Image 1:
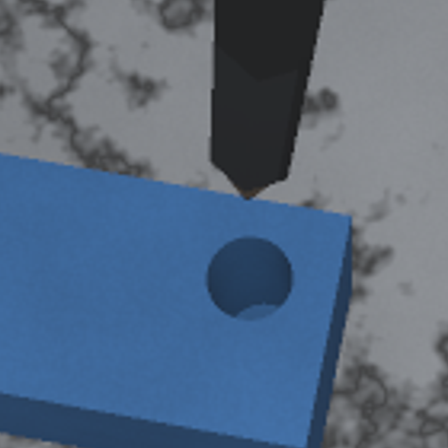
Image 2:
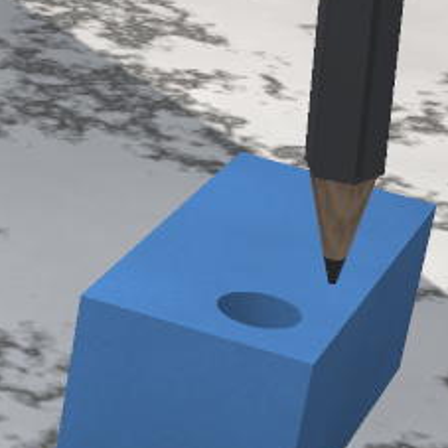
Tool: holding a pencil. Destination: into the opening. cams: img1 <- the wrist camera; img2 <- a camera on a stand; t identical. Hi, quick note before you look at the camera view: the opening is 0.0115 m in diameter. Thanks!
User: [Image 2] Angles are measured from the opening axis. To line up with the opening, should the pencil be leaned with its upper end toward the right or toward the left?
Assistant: Its upper end should be leaned toward the right.
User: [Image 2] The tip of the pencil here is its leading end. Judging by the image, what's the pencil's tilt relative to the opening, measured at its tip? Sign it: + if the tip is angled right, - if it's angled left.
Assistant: 5°
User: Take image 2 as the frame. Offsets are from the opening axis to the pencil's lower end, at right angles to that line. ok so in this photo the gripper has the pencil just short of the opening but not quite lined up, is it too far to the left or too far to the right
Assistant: too far to the right
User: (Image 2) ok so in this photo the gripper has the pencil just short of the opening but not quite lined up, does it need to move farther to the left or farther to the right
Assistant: farther to the left
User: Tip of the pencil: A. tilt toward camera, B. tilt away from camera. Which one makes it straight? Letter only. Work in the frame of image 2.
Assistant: A
